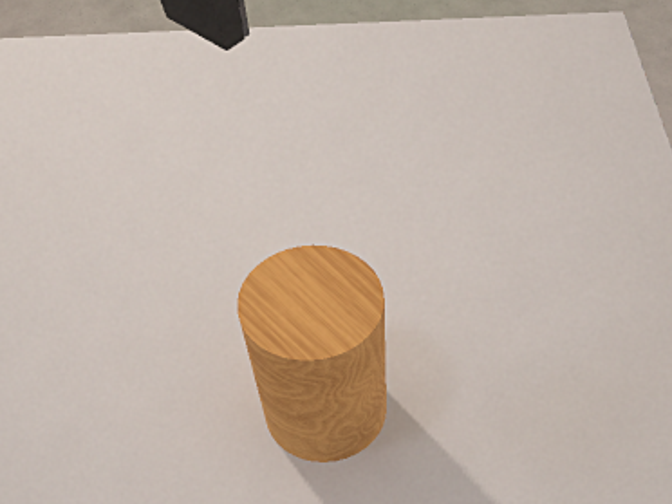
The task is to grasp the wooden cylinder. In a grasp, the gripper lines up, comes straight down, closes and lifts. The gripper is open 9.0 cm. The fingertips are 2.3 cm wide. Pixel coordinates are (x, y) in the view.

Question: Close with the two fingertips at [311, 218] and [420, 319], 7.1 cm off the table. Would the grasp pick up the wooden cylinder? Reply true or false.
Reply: false
